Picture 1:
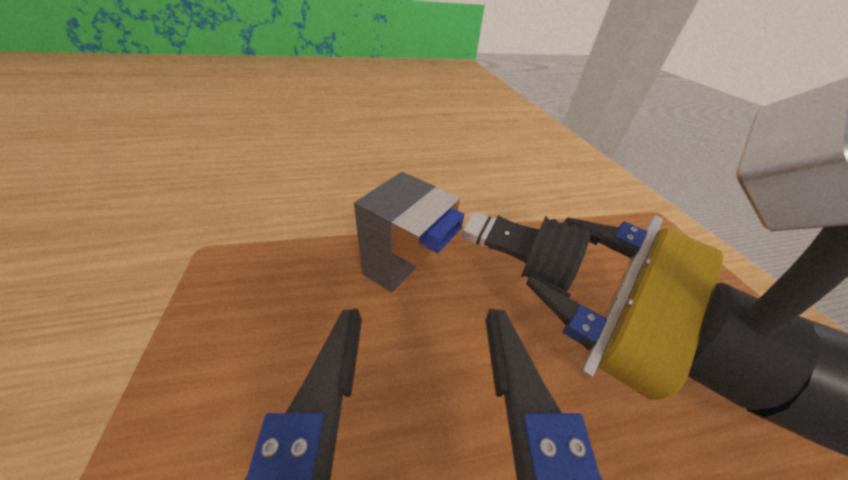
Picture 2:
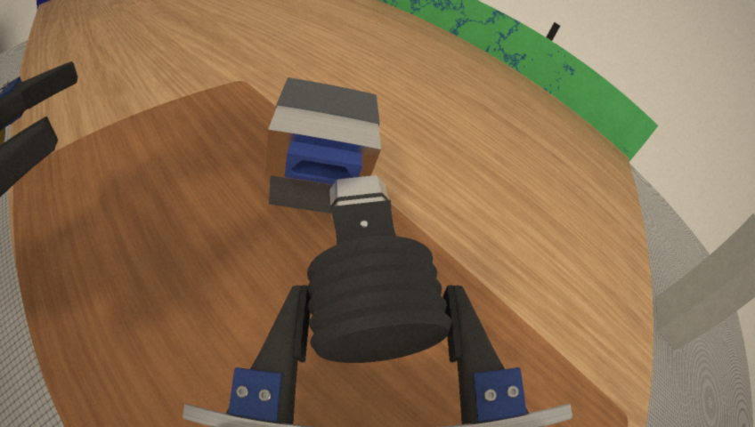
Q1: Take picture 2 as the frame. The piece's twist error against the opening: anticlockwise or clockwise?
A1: The twist error is anticlockwise.
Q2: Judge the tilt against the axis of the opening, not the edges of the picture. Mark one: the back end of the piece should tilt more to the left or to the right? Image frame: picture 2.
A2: left
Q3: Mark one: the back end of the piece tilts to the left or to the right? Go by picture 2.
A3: right
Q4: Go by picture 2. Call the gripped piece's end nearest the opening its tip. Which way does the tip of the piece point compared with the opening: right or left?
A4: Left
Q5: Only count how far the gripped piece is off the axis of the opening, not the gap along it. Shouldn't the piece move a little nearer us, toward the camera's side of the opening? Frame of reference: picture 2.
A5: Yes
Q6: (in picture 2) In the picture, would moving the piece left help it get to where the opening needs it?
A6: Yes
